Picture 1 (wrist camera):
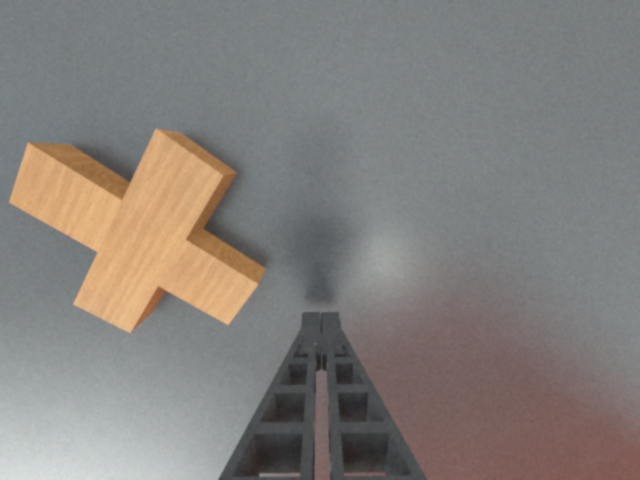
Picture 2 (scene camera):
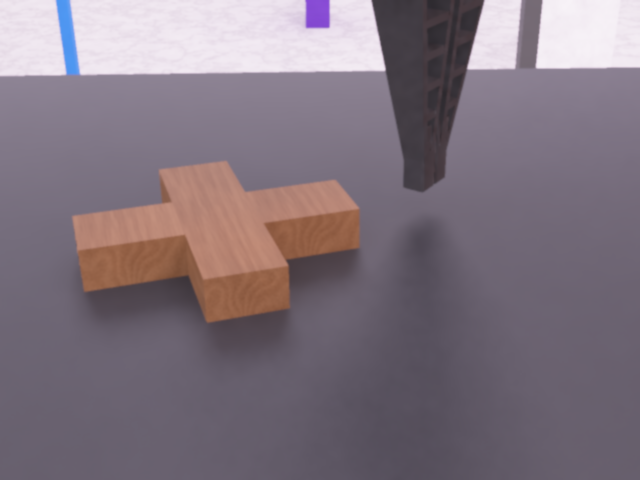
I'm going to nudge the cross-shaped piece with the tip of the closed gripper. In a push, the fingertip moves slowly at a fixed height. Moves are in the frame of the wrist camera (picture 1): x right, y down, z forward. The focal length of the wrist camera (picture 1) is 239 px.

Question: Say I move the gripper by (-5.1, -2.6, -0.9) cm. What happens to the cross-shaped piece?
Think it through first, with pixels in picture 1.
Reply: The push goes from (320, 319) to (218, 273).
In picture 1, it goes mostly left.
The center of mass is at (153, 239).
The push's line passes through the center of mass.
Pushing left, through the center of mass, slides it with almost no turn.
Answer: It slides along with almost no turn.
